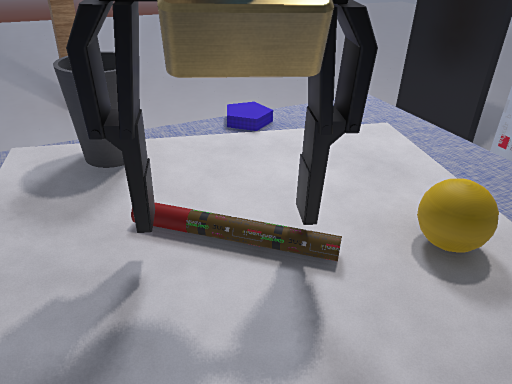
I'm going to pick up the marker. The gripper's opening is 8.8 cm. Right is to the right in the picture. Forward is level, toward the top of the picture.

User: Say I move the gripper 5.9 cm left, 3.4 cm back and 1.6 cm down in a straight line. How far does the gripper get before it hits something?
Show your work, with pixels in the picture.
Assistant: Path of the gripper's tip: (227, 217) to (118, 274)
Height above the table: 2.8 cm to 1.2 cm
Nothing is in the way.
Answer: All the way
